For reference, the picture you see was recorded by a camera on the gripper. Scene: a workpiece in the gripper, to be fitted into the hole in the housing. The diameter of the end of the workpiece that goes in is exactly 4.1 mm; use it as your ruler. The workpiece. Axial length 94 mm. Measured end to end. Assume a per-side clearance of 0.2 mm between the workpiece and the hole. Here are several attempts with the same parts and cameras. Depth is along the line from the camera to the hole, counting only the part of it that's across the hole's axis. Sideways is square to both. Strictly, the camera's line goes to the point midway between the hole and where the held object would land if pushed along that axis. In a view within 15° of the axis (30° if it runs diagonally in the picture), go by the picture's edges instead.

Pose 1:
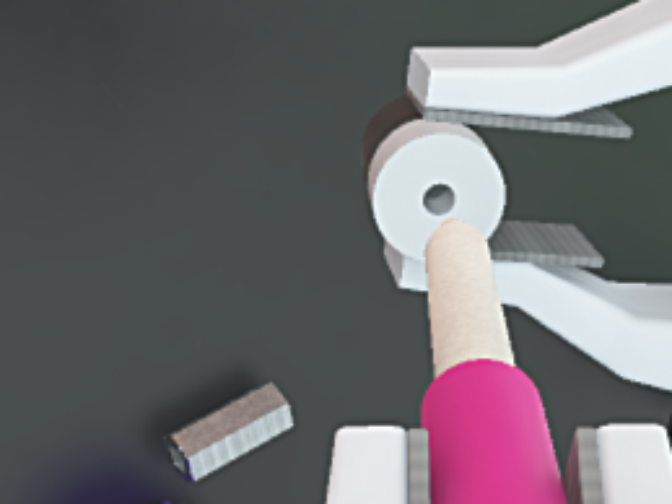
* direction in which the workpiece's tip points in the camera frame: [0.00, -0.44, 0.90]

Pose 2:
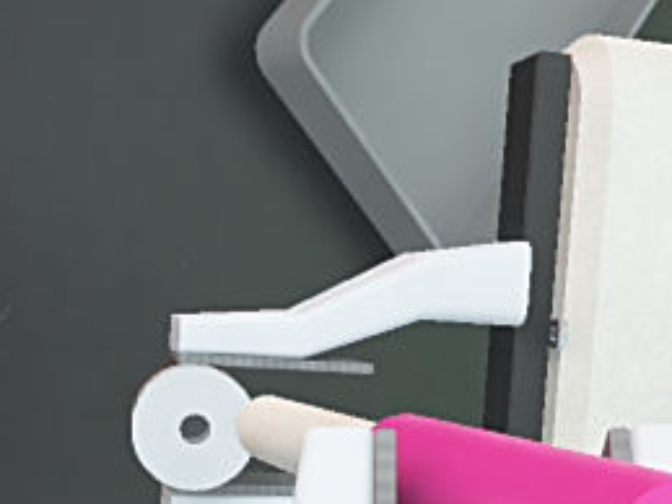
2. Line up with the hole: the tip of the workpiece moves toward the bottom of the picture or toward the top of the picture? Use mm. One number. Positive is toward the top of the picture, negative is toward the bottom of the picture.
-3.5
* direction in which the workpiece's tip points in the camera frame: [-0.37, -0.09, 0.93]

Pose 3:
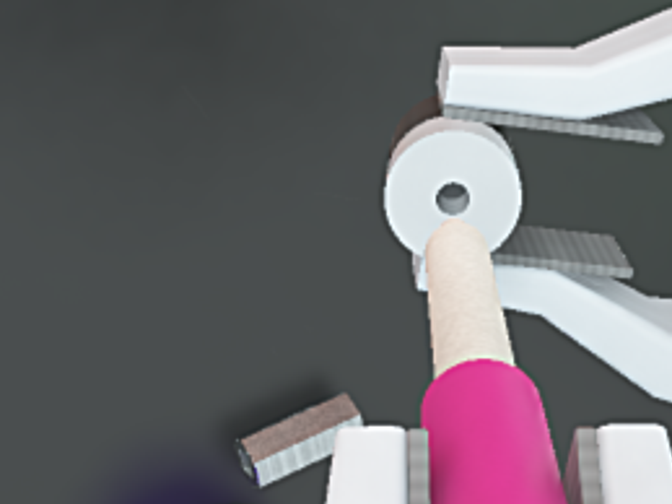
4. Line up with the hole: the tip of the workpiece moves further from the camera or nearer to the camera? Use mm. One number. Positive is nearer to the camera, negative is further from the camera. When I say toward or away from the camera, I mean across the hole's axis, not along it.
1.7
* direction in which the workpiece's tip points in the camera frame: [0.00, -0.44, 0.90]

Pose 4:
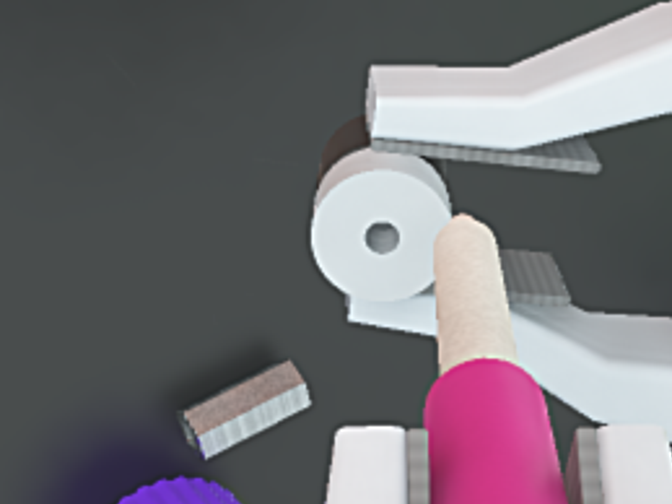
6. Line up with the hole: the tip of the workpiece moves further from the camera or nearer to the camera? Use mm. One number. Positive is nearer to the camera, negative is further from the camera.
-0.5
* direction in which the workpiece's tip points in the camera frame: [0.02, -0.45, 0.89]

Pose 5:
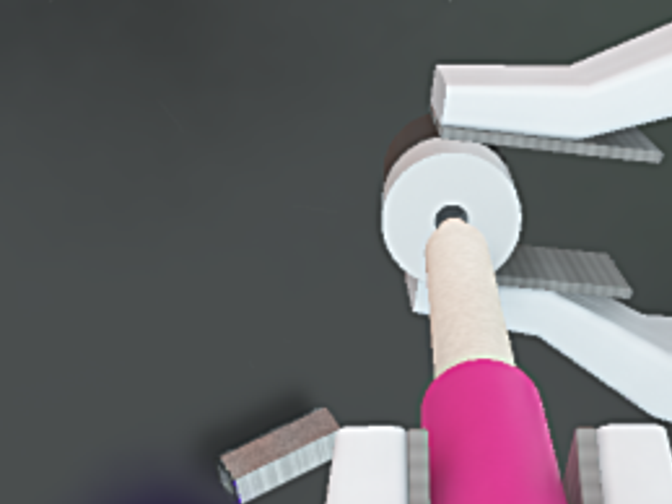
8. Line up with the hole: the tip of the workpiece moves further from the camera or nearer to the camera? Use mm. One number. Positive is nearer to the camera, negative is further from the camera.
0.0
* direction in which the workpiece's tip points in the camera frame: [0.00, -0.44, 0.90]

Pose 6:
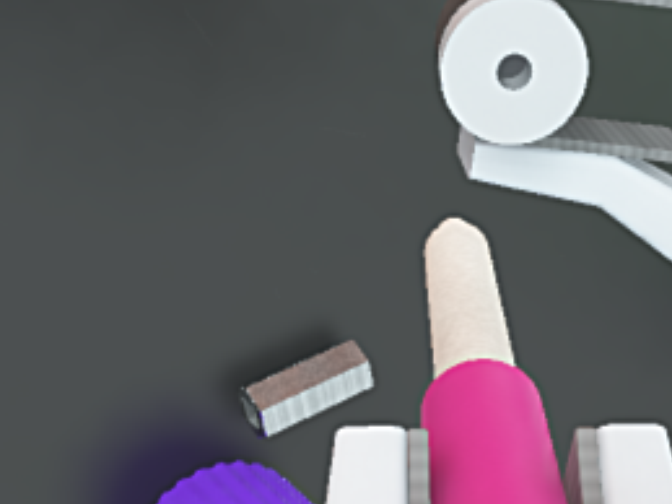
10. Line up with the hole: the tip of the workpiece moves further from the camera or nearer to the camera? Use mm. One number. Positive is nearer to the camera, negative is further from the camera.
16.0
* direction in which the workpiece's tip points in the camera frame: [0.00, -0.44, 0.90]

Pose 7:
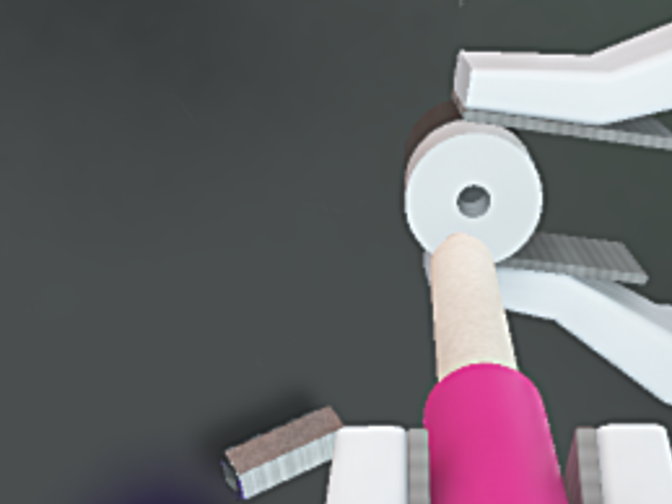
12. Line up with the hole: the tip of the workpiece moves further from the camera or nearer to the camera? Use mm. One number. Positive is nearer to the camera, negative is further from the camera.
2.8
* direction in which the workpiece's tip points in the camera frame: [0.01, -0.42, 0.91]

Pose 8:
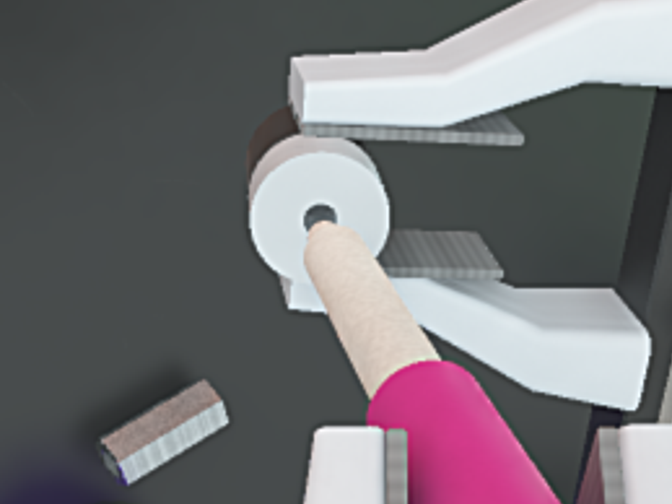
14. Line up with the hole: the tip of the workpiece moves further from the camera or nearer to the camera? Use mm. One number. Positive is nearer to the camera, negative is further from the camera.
0.0
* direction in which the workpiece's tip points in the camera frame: [-0.22, -0.43, 0.88]
